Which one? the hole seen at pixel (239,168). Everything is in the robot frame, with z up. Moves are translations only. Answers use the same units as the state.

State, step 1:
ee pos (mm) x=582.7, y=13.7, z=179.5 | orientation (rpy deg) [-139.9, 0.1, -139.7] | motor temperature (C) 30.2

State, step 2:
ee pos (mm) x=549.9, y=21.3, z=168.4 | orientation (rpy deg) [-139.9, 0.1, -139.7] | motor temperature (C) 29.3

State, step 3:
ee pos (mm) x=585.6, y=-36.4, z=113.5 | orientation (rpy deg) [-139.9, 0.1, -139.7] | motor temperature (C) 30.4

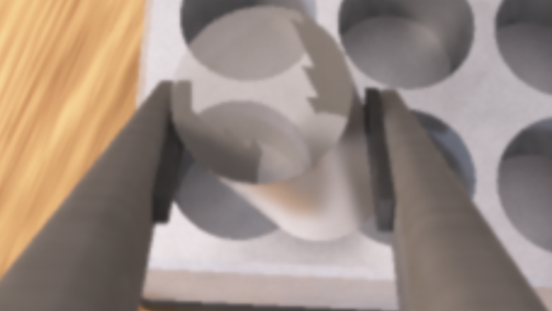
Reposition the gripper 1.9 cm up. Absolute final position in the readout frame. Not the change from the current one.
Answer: x=585.6, y=-36.4, z=132.5
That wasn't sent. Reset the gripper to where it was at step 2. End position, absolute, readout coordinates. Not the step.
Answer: x=549.9, y=21.3, z=168.4
